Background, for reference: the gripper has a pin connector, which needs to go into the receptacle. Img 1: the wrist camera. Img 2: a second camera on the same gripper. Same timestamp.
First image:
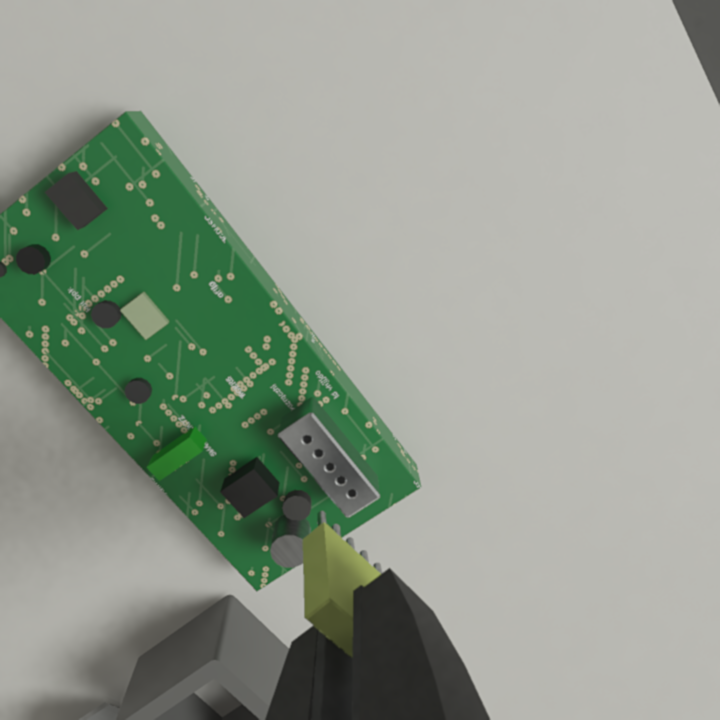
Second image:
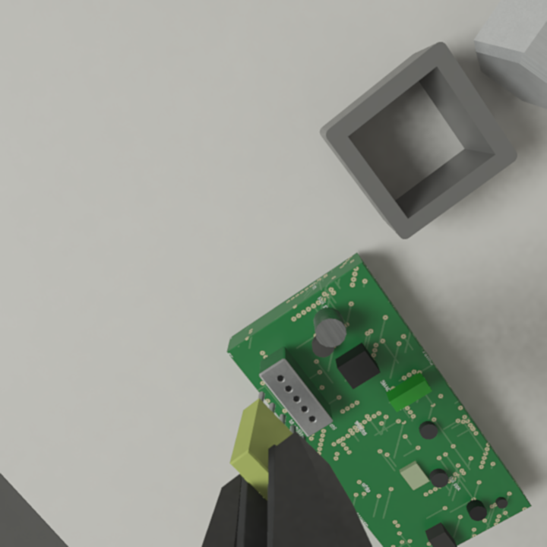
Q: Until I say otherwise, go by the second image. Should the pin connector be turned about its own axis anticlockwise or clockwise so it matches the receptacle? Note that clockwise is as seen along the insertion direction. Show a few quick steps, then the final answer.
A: Across its leading end, its midline runs from (259, 392) to (305, 440)
Matched to the receptacle, that would run from (262, 390) to (302, 442)
So it's rolled about 6° anticlockwise
So: clockwise
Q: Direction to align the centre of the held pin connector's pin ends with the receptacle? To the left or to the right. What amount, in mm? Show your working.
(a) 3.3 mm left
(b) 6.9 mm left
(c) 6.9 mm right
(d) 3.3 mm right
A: Leading end at (282, 416), receptacle at (296, 399)
Gap along the axis ≈ 16.4 mm
Pushed straight in, it lands at (282, 381)
Its miss has a component of 13.2 px to the left
Scale that way ≈ 3.99 px/mm
Offset = 13.2 / 3.99 = 3.3 mm
So: d
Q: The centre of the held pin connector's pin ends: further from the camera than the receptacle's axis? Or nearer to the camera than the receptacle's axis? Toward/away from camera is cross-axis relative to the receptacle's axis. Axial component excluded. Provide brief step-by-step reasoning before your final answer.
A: The second image: leading end at (282, 416), receptacle at (296, 399)
The first image: leading end at (349, 540), receptacle at (329, 467)
Let g be the gap along the axis, d the offset away from the second image's camera, and s the offset to the right in the second image
s ≈ -3.3 mm
In the second image it looks 3.6 mm out along the axis: 0.49 g + 0.87 d + 0.02 s = 3.6
In the first image it looks 12.0 mm out along the axis: 0.47 g - 0.88 d + 0.06 s = 12.0
Solving: g = 16.5 mm, d = -5.1 mm
So: nearer
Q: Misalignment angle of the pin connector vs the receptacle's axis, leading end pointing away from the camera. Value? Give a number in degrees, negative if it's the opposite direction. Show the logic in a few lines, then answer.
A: Leading end at (282, 416)
10 mm back along its center line: (279, 442)
If it were straight, that would be at (282, 443)
The difference has a component of 0.2 px nearer to the camera
At about 4.29 px/mm, that's 0.2 / 4.29 = 0.0 mm
Its tail end leans asin(0.0 / 10) = 0° that way
So: 0
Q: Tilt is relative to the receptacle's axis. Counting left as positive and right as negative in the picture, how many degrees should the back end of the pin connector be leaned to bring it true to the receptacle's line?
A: -4°
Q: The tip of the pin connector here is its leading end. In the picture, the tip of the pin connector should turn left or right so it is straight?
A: left
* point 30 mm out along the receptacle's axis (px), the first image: (326, 565)
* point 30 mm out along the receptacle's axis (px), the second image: (300, 475)
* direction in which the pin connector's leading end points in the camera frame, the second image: [0.08, -0.28, 0.96]
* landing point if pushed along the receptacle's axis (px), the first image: (348, 490)
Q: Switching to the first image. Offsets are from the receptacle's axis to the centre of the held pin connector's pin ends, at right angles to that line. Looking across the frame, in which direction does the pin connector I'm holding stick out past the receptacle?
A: To the right.
